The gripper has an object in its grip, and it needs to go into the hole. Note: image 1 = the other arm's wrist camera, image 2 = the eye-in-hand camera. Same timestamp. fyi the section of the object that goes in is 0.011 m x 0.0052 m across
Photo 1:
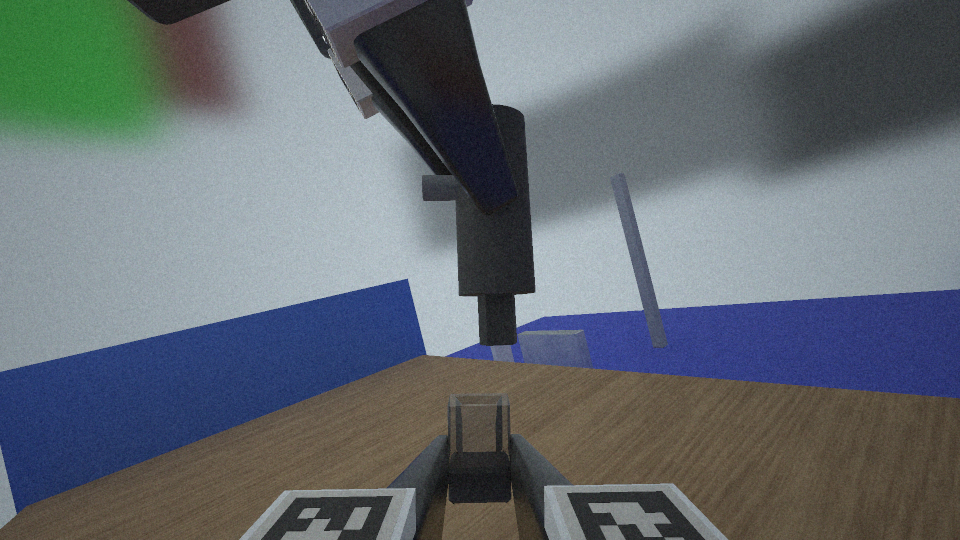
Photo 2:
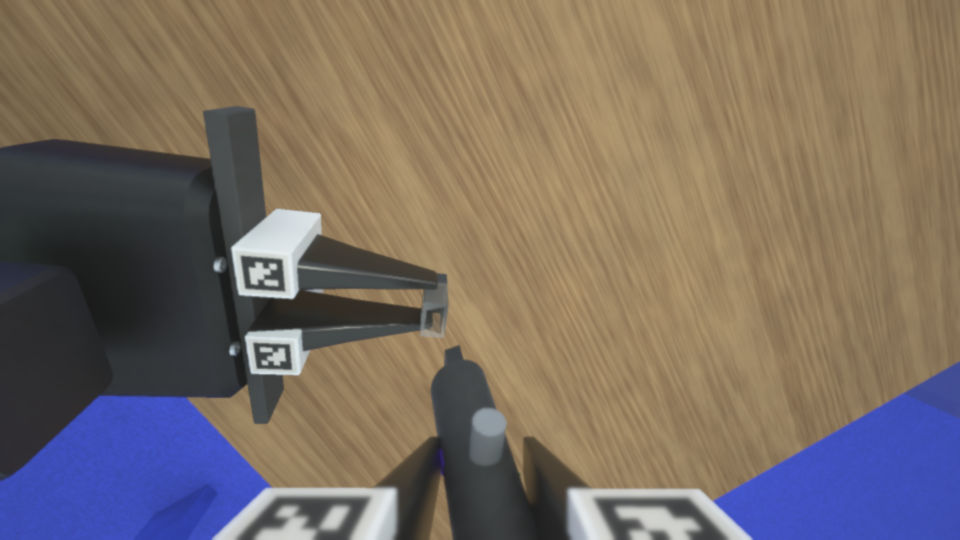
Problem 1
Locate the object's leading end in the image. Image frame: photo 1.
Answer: [499, 344]
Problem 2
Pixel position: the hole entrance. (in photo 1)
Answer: [478, 399]
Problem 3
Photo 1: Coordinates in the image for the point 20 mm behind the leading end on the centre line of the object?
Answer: [496, 274]
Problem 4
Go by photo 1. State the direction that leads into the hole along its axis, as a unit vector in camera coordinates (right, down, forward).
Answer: [0.01, 1.00, -0.01]
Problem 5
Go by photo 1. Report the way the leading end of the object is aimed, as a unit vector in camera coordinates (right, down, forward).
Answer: [0.04, 0.99, -0.13]
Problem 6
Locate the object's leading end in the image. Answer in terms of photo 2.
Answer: [451, 357]
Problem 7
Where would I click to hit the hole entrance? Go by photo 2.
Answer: [434, 320]
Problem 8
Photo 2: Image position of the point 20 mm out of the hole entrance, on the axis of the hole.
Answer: [433, 356]
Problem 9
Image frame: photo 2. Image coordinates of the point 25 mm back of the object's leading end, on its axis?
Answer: [464, 412]
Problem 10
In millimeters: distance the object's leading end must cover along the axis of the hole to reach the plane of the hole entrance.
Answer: 13 mm
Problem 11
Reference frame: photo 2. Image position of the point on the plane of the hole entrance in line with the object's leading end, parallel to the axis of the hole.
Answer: [450, 334]
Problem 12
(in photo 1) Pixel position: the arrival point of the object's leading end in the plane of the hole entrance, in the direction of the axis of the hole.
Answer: [500, 390]
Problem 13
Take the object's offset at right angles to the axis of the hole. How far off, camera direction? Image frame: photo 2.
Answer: 7 mm too far from the camera.
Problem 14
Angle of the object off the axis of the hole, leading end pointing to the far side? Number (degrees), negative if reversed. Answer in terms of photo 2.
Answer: 1
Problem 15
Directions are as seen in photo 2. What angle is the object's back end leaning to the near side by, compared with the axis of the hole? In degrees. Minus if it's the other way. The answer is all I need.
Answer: 1
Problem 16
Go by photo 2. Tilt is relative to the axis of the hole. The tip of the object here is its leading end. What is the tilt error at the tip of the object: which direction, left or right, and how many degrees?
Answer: Left, 7°
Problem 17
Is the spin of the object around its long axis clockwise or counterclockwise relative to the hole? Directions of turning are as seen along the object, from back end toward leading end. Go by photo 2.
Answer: counterclockwise
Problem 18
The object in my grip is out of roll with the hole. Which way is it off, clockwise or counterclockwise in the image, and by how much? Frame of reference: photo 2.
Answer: Counterclockwise, by 5°.
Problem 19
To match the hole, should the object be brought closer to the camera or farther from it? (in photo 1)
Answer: Closer
